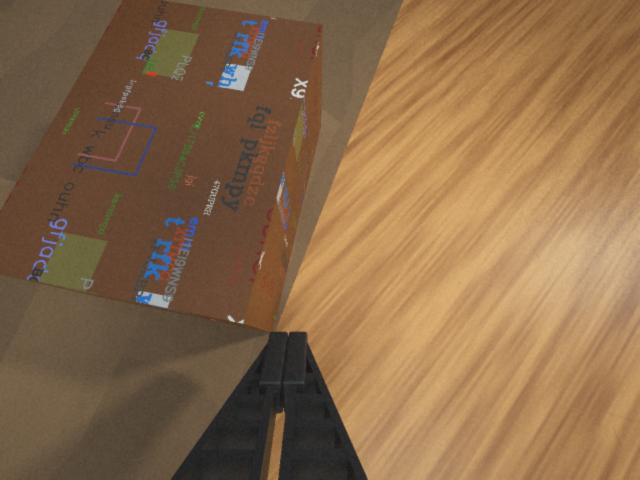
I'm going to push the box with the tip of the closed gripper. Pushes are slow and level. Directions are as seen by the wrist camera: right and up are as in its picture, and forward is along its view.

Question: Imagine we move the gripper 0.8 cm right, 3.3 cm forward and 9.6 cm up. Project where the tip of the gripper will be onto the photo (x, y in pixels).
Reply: [313, 116]

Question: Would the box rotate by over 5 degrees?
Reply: No.

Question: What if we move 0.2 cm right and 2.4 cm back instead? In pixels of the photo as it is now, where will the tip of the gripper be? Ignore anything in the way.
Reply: [288, 373]

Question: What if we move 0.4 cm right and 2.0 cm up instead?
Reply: [300, 290]
